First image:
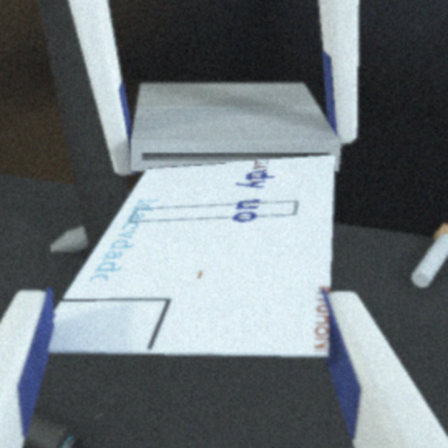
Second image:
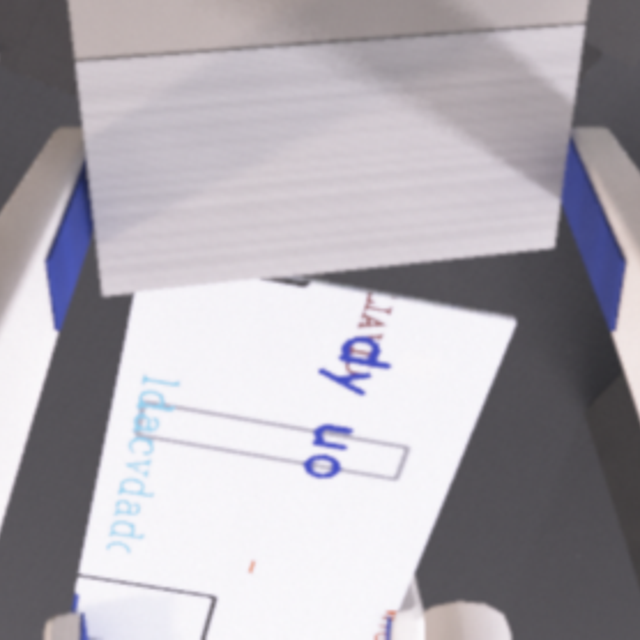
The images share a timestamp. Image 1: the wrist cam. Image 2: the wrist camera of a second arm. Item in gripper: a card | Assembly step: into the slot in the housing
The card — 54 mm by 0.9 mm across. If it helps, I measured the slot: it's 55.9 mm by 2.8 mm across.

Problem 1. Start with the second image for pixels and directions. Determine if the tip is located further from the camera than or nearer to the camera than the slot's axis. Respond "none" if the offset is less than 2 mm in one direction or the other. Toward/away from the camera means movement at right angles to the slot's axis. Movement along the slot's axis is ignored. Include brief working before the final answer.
The second image: tip at (332, 284), slot at (330, 248)
The first image: tip at (237, 163), slot at (235, 157)
Let g be the gap along the axis, d the offset away from the second image's camera, and s the offset to the right in the second image
s ≈ 0.4 mm
In the second image it looks 4.9 mm out along the axis: 0.75 g - 0.67 d = 4.9
In the first image it looks 1.8 mm out along the axis: 0.38 g + 0.92 d + 0.05 s = 1.8
Solving: g = 6.0 mm, d = -0.6 mm
Answer: none
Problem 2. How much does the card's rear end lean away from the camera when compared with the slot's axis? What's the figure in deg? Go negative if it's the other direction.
-1
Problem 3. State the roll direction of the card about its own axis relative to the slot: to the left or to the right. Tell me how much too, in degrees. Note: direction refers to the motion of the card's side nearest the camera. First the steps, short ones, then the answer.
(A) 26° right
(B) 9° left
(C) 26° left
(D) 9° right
Across its tip, its midline runs from (154, 251) to (506, 317)
Matched to the slot, that would run from (151, 272) to (499, 295)
So it's rolled about 9° to the left
Answer: B
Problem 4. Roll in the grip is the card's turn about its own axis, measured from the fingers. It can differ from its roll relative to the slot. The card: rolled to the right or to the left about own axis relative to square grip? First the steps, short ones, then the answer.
Across its tip, its midline runs from (154, 251) to (506, 317)
Square in the fingers, that would run from (151, 273) to (499, 295)
So it's rolled about 10° to the left
Answer: Left
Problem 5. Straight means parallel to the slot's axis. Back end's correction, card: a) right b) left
a
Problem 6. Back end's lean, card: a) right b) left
b
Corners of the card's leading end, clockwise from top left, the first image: (153, 167), (328, 155), (329, 158), (153, 169)
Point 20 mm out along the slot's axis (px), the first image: (241, 184)
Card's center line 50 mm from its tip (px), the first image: (206, 249)
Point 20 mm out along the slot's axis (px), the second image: (329, 354)
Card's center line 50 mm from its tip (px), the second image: (261, 519)
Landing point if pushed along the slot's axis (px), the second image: (333, 251)
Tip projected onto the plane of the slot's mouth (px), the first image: (236, 155)
